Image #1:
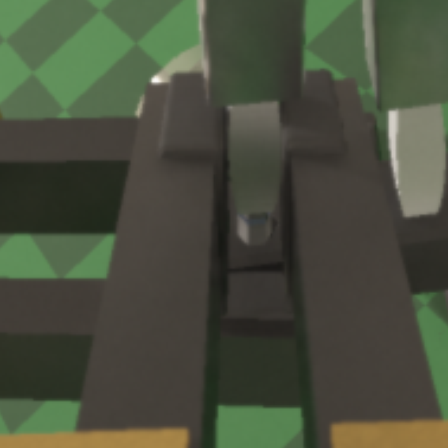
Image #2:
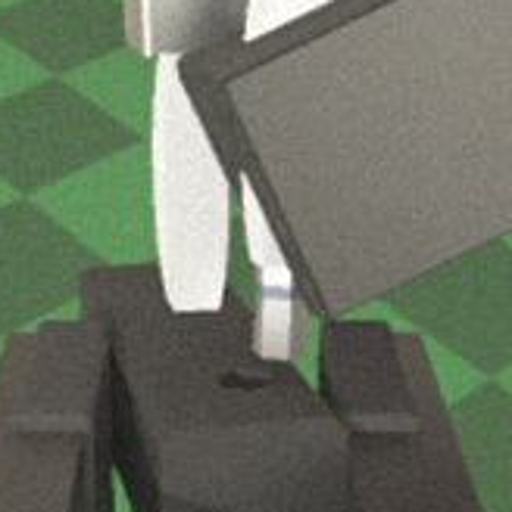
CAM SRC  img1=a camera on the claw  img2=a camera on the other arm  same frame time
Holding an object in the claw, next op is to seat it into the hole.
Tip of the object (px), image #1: x=255, y=233
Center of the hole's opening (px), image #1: x=260, y=225
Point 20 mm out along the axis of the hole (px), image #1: x=244, y=144
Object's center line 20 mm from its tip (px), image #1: x=253, y=155
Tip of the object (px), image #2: x=280, y=354
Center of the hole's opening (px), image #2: x=244, y=379
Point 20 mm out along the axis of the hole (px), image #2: x=243, y=180
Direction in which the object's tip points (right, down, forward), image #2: [-0.02, 0.97, 0.23]
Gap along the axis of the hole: 3 mm
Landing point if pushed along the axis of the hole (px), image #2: x=280, y=378
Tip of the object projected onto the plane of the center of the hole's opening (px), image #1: x=257, y=243

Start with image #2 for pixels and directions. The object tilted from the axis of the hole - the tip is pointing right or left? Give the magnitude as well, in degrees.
1° left

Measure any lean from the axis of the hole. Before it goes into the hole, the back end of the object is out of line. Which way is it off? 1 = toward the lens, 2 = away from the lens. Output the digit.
2

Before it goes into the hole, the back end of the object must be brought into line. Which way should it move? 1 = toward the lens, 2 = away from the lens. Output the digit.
1

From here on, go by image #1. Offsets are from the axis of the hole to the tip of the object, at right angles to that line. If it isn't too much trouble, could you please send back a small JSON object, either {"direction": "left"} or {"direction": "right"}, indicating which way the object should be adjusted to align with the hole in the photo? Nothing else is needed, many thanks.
{"direction": "right"}

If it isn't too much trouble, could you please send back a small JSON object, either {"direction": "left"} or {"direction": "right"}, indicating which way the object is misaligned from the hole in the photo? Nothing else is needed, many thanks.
{"direction": "left"}
